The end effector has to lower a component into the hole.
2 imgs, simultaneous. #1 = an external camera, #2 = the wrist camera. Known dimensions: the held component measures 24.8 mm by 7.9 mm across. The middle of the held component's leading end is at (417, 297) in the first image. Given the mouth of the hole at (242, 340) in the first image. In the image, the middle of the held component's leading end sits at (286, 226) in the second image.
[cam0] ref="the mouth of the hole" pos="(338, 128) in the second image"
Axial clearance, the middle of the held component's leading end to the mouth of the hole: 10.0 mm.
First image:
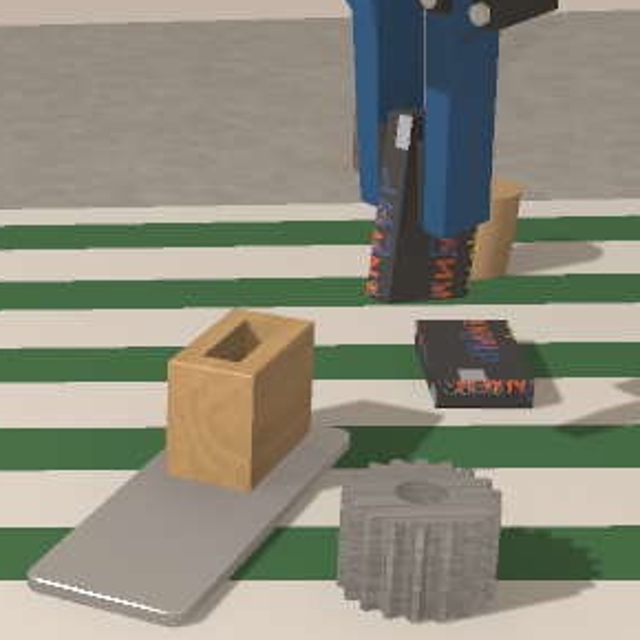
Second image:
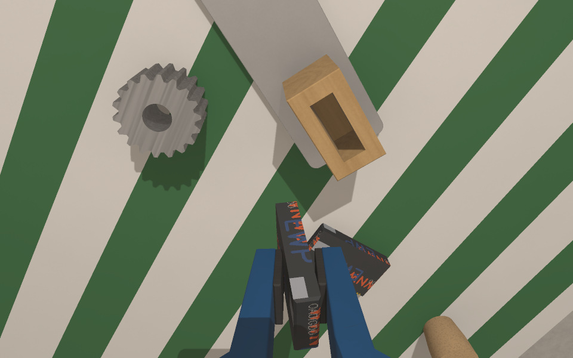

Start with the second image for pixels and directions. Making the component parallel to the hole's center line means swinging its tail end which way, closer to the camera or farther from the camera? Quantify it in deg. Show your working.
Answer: If it were straight, the component would be seen about 33° from end-on
It's seen about 43° from end-on
Its tail end leans 43 - 33 = 10° farther from the camera, so its leading end points closer to the camera
=> 10 deg closer
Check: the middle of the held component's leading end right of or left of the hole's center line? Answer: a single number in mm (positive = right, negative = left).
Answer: -28.5
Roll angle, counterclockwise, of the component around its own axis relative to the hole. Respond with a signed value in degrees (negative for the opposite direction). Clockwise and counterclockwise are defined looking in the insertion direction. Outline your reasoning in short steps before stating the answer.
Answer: Across its leading end, its midline runs from (278, 227) to (294, 225)
Matched to the hole, that would run from (279, 229) to (293, 222)
So it's rolled about 30° clockwise
=> -30
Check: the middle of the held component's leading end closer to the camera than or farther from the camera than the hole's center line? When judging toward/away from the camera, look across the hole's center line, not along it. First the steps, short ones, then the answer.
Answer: The second image: leading end at (286, 226), hole at (338, 128)
The first image: leading end at (417, 297), hole at (242, 340)
Let g be the gap along the axis, d the offset away from the second image's camera, and s the offset to the right in the second image
s ≈ -28.5 mm
In the second image it looks 23.3 mm out along the axis: 0.38 g + 0.9 d + 0.24 s = 23.3
In the first image it looks 11.0 mm out along the axis: 0.93 g + 0.29 d + 0.24 s = 11.0
Solving: g = 10.1 mm, d = 29.2 mm
=> farther
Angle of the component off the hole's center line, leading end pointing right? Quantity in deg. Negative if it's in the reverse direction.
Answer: -2
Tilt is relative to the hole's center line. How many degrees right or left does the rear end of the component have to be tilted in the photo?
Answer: 2° left.
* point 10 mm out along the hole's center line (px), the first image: (243, 301)
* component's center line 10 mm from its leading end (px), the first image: (422, 256)
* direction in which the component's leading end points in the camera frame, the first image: [-0.06, 0.96, 0.27]
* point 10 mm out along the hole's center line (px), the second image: (343, 138)
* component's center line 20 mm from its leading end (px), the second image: (294, 264)
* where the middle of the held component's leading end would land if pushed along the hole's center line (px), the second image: (284, 212)
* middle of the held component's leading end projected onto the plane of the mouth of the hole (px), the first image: (414, 336)
